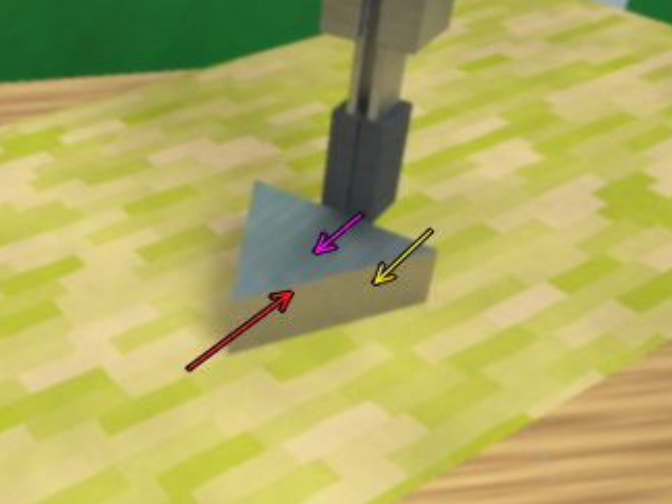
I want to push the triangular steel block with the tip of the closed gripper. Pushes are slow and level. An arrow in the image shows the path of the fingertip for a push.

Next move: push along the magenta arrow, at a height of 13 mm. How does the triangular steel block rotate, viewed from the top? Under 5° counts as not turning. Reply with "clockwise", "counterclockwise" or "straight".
straight
